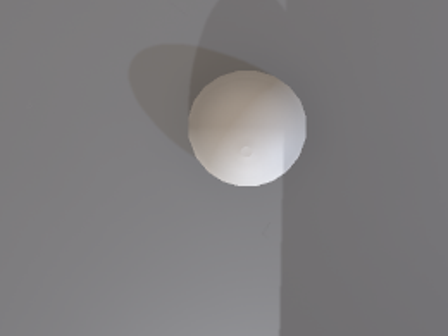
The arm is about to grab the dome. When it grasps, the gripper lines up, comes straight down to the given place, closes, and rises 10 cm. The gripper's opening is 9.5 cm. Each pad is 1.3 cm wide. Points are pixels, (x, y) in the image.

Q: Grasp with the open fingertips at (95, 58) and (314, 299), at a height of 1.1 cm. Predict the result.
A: It slips out as the fingers close.
